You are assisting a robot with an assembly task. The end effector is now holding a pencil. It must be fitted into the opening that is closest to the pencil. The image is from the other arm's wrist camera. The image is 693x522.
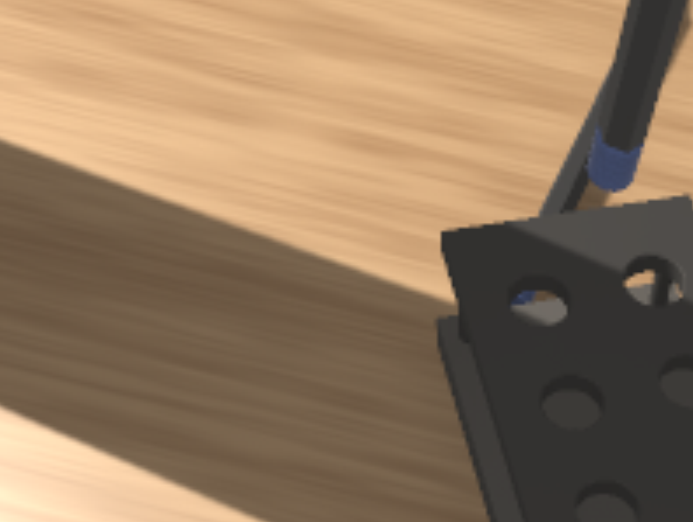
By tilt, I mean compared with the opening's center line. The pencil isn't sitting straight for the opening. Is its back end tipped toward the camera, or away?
Toward
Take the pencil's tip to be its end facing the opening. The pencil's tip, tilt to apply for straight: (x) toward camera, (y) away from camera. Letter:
x
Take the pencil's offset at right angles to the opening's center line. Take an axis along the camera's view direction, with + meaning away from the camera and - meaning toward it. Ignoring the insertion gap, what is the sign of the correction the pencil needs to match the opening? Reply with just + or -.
-
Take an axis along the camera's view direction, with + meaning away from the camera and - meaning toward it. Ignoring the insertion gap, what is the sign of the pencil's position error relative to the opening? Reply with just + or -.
+
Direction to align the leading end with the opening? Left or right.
Left
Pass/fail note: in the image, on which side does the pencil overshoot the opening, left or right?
Right
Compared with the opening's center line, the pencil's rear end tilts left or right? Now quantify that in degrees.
5 degrees right
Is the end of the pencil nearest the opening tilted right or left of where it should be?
left
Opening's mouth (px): [572, 401]
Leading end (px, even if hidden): [609, 174]
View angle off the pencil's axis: 38 degrees
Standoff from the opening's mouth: 71.8 mm
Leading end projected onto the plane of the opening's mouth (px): [579, 392]
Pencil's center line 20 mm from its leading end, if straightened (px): [620, 92]
